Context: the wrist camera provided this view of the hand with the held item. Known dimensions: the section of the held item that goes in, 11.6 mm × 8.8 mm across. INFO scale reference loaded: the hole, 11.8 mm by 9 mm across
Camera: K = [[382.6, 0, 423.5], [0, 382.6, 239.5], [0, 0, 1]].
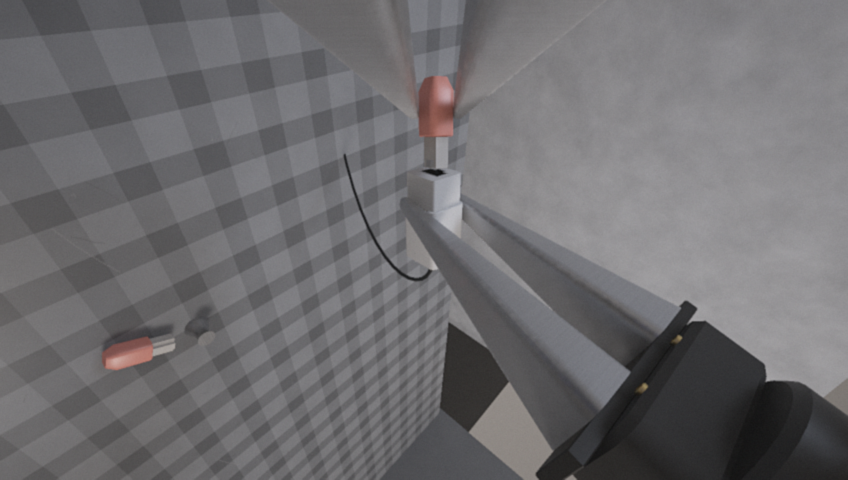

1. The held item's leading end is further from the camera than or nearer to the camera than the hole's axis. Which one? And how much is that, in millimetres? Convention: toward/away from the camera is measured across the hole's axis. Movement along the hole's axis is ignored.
nearer, 1.2 mm

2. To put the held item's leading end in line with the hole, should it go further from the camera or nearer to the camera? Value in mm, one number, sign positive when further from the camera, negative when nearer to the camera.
1.2

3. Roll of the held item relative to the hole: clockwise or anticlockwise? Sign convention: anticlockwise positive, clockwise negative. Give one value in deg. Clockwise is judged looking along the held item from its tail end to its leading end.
-13

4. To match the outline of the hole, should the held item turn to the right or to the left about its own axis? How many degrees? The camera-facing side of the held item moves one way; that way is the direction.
right, 13°

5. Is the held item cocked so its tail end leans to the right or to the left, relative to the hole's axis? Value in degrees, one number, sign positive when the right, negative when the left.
-1

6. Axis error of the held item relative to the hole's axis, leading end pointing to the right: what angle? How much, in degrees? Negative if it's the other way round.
1

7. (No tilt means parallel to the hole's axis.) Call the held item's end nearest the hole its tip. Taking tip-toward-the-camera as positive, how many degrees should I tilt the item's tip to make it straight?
-12 degrees

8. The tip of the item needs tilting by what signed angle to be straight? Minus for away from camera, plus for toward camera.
-12°
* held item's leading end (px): [435, 167]
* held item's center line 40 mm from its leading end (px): [435, 81]
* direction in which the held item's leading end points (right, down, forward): [0.01, 0.96, 0.27]
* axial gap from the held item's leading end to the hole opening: 2.7 mm
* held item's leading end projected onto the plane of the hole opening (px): [435, 173]
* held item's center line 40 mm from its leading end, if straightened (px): [436, 81]
